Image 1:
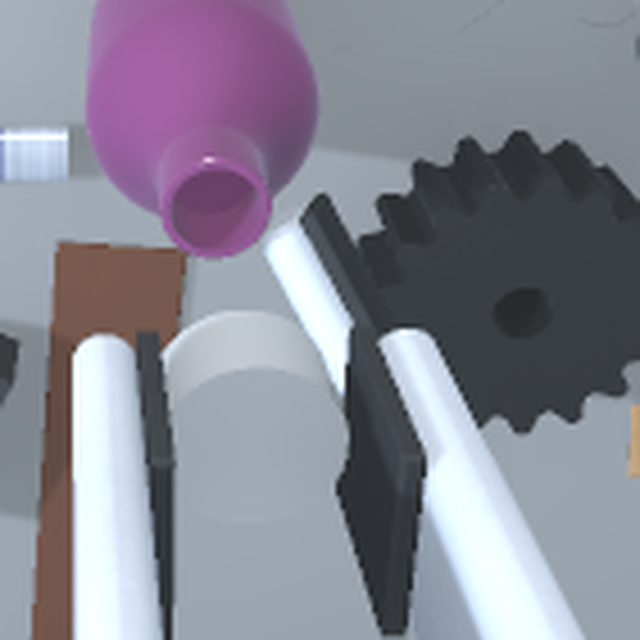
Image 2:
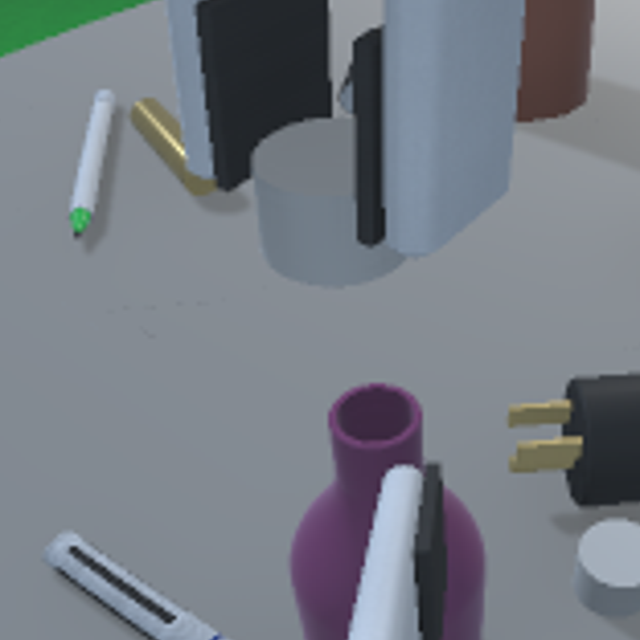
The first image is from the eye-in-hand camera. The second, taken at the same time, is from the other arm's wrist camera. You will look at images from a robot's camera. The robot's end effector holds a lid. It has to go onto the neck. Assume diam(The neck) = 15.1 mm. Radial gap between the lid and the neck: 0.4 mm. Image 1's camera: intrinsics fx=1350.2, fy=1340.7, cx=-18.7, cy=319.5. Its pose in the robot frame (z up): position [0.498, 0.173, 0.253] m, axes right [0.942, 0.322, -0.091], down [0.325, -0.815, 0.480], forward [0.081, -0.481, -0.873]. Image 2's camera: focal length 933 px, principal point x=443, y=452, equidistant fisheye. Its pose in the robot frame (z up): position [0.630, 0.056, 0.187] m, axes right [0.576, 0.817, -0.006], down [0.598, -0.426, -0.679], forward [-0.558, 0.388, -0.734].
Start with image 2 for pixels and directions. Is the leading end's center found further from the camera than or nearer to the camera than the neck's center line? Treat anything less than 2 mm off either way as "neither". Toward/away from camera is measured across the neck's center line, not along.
nearer
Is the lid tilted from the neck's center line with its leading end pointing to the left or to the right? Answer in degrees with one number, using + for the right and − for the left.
-2
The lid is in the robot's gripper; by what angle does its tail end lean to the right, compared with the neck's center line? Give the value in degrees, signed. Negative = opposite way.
2
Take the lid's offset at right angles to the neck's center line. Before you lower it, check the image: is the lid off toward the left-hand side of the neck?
Yes
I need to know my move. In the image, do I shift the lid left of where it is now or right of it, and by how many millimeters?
Right of it, 3 mm
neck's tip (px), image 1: x=215, y=210
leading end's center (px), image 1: x=239, y=385
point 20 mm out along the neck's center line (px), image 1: x=225, y=276
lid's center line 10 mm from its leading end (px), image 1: x=250, y=431
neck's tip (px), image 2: x=374, y=414
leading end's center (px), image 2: x=337, y=242
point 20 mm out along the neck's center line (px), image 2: x=367, y=316
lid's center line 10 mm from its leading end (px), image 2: x=334, y=176
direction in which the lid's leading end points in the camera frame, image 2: [-0.03, 0.67, 0.74]
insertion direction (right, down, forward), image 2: [0.01, 0.68, 0.73]
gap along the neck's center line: 37 mm
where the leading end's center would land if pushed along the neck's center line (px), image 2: x=357, y=437
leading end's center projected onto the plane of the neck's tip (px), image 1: x=219, y=247
